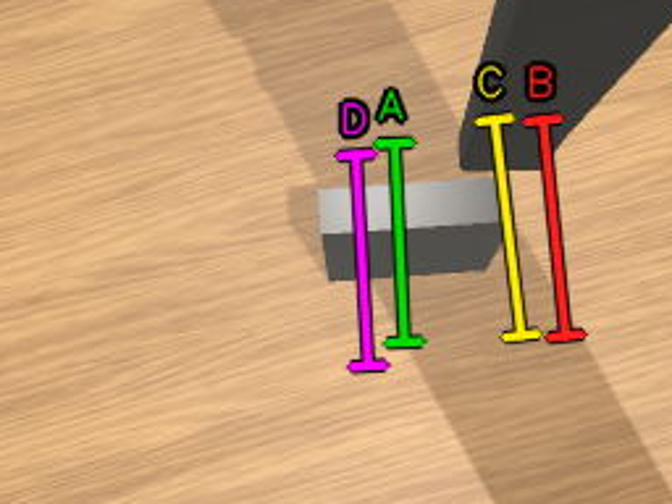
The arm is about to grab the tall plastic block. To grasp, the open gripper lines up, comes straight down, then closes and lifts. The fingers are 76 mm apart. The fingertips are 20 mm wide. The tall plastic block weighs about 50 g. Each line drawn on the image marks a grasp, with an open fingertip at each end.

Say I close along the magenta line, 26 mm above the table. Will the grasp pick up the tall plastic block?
Yes
